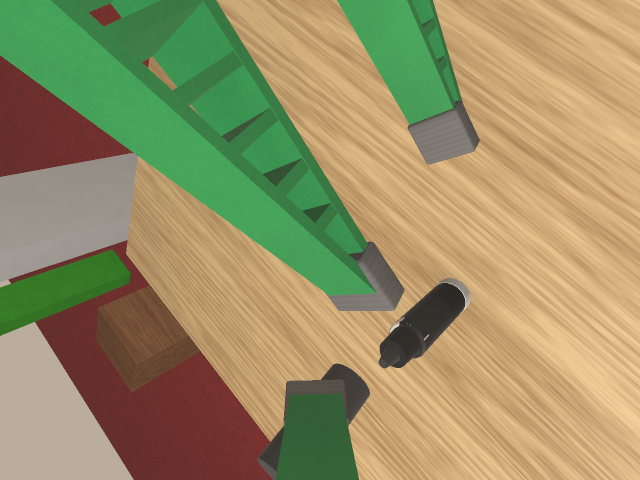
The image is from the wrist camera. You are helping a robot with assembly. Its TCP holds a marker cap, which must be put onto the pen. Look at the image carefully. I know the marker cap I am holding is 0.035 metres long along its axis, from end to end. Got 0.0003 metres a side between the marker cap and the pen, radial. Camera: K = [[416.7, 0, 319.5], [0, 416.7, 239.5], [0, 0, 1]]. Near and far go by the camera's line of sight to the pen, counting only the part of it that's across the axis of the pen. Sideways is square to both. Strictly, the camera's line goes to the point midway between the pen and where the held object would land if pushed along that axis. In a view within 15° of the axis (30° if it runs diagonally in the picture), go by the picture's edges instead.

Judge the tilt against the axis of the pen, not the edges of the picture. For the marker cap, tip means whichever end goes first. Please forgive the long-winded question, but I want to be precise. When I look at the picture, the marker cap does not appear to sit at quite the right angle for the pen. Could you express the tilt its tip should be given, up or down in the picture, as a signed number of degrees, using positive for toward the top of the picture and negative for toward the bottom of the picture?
-9°
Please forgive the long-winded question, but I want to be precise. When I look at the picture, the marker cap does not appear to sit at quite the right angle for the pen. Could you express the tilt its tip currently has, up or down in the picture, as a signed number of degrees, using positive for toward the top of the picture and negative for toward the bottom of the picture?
+9°
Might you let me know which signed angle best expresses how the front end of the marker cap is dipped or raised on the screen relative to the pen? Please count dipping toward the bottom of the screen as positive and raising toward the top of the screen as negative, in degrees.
-9°
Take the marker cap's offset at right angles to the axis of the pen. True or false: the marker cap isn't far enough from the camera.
False
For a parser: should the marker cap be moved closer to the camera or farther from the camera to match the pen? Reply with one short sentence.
It should be moved closer to the camera.
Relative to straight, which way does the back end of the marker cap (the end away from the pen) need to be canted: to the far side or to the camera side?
Camera side
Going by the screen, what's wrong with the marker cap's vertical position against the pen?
It's high
